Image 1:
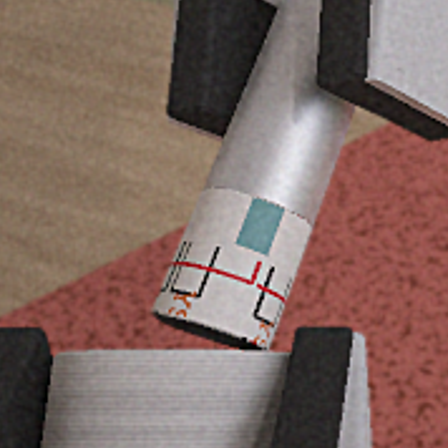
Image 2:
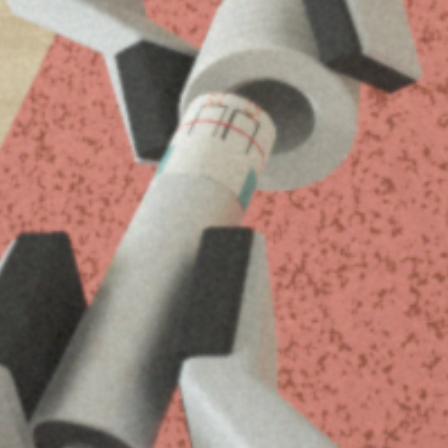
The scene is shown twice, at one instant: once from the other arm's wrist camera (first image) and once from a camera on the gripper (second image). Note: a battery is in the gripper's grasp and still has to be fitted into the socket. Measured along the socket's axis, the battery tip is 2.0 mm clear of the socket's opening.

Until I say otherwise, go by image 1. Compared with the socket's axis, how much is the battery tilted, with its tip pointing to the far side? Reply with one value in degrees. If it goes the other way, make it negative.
-2
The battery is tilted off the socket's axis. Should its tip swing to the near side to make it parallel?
No
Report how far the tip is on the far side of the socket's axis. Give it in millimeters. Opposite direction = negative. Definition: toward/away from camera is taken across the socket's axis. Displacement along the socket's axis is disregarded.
-5
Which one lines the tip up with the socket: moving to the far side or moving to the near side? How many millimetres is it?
5 mm to the far side
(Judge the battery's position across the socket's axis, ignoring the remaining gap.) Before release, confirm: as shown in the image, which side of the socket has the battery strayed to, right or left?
Right
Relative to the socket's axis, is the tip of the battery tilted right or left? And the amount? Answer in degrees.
17 degrees left
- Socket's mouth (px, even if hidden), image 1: [182, 354]
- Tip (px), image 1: [208, 335]
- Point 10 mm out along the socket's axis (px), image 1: [190, 270]
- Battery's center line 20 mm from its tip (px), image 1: [270, 178]
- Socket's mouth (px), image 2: [268, 123]
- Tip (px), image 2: [232, 122]
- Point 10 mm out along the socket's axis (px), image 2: [259, 162]
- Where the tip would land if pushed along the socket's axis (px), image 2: [235, 115]
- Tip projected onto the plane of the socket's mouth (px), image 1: [207, 353]
